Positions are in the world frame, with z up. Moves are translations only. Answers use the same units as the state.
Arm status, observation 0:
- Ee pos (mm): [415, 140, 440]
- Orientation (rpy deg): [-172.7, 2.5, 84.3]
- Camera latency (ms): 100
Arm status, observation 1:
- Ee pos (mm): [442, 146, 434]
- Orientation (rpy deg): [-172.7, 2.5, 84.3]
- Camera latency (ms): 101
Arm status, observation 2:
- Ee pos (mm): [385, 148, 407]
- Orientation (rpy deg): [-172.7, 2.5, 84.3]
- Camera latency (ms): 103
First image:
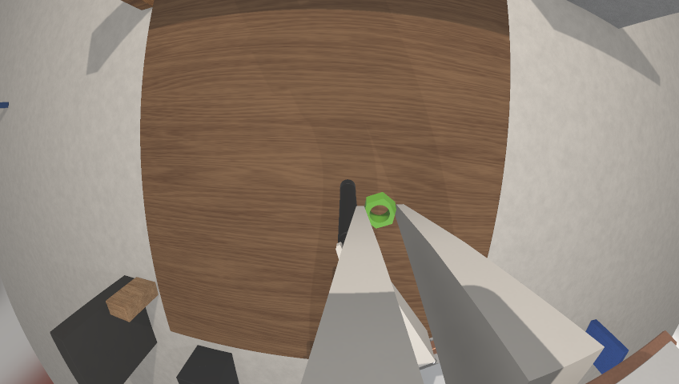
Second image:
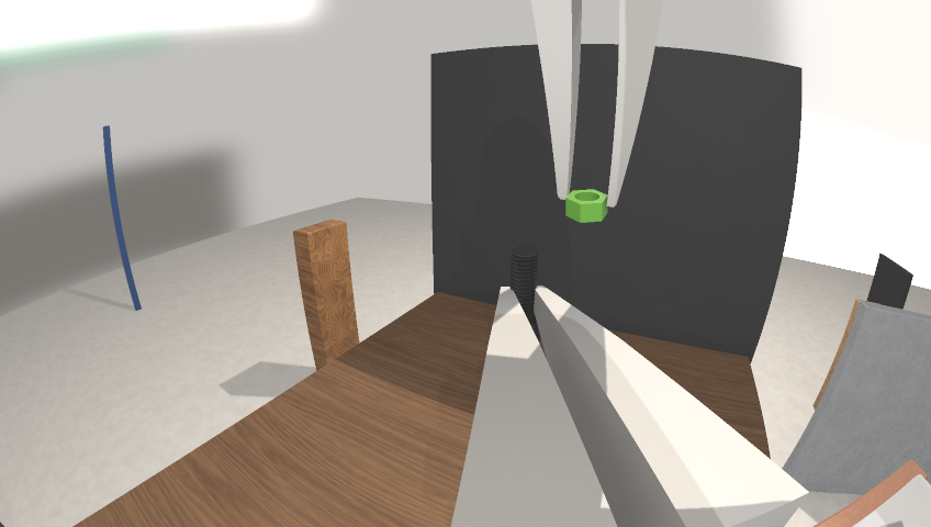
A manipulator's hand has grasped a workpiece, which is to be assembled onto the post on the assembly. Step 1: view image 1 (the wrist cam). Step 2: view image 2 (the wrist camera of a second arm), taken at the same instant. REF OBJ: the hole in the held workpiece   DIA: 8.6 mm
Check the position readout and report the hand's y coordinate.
148
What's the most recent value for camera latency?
103 ms
